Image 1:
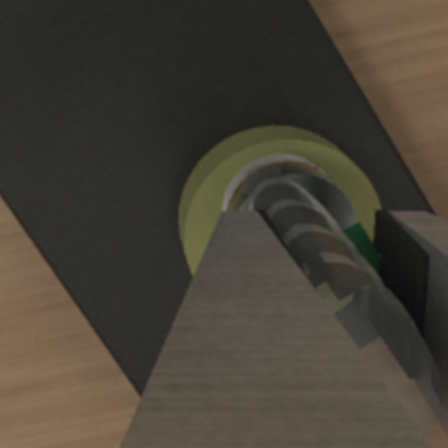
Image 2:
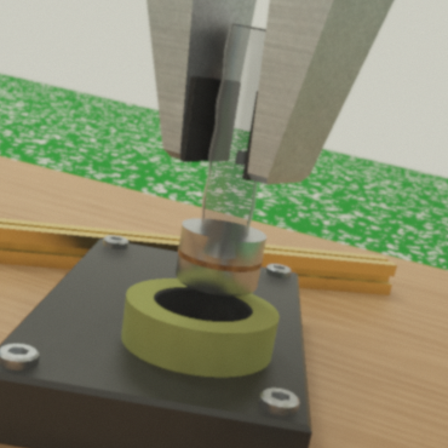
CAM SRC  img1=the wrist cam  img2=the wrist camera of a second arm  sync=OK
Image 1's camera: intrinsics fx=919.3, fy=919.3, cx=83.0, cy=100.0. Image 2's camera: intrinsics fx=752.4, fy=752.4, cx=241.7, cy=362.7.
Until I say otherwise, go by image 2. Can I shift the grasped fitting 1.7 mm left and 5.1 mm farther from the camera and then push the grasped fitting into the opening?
No. That move goes the wrong way. Shift the grasped fitting 1.7 mm left and 5.1 mm closer to the camera. Then guide it straight in.
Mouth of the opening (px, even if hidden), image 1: (283, 236)
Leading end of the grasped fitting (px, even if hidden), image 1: (278, 207)
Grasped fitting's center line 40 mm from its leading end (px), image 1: (367, 344)
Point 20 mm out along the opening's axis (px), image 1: (319, 295)
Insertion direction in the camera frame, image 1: [0.00, -0.21, 0.98]
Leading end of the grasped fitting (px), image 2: (216, 282)
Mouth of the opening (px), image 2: (203, 303)
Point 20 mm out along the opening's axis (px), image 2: (220, 193)
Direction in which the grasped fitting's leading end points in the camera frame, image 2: [-0.17, 0.91, 0.38]
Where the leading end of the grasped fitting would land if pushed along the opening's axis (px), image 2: (213, 296)
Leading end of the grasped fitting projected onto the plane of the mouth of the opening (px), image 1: (274, 200)
